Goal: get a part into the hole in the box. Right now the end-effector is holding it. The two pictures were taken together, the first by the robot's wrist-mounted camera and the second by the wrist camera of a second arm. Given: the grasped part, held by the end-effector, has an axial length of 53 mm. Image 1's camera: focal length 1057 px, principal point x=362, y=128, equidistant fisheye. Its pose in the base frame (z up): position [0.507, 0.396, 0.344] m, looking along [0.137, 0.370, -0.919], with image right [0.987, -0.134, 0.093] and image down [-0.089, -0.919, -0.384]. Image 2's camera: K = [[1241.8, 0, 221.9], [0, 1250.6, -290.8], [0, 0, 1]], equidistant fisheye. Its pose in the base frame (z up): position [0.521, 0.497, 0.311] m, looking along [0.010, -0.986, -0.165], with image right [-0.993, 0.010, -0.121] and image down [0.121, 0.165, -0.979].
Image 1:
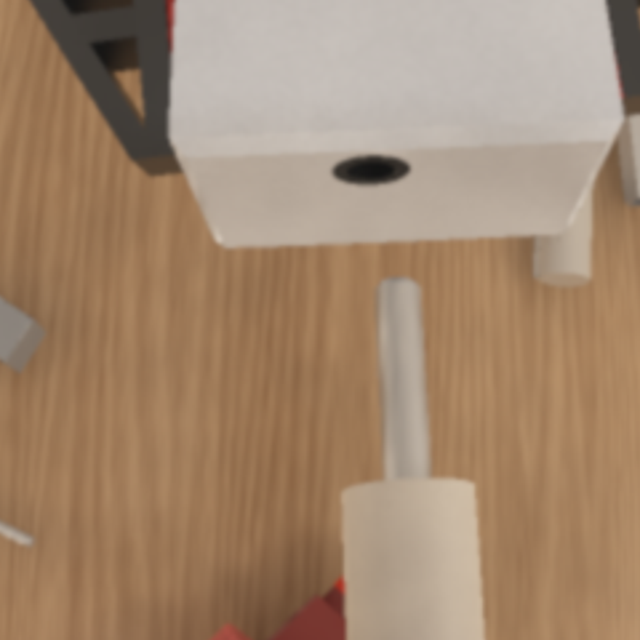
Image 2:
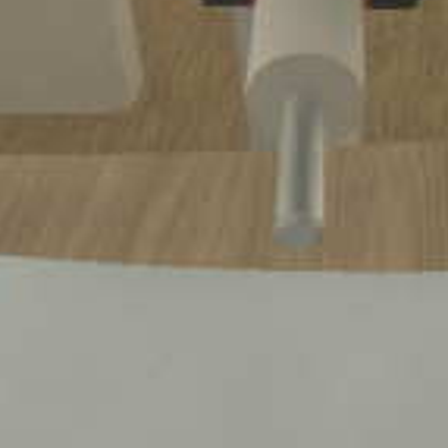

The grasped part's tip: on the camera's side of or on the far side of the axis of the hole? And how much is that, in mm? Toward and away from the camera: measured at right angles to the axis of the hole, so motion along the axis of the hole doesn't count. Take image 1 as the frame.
Camera's side, 0.1 mm
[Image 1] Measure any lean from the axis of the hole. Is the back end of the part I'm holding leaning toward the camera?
Yes.
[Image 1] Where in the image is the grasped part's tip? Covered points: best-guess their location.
x=397, y=283
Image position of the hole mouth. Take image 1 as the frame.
x=371, y=170
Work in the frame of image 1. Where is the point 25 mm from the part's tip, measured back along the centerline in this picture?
x=412, y=576
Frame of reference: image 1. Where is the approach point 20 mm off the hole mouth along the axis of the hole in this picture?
x=380, y=392
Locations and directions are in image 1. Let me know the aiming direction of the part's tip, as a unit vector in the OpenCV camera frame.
[-0.04, -0.87, 0.49]
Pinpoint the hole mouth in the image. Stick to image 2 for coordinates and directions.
x=319, y=325
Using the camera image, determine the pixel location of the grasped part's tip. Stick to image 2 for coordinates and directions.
x=298, y=236
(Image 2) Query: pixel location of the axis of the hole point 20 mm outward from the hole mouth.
x=324, y=172
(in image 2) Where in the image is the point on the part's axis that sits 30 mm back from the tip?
x=307, y=31
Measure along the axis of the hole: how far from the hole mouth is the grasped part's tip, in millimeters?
10.6 mm
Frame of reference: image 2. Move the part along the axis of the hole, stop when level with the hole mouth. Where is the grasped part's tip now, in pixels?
x=293, y=323
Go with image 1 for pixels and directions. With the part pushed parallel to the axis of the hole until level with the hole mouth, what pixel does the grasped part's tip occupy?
x=391, y=168
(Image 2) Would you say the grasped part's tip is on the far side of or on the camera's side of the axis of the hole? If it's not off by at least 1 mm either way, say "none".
none
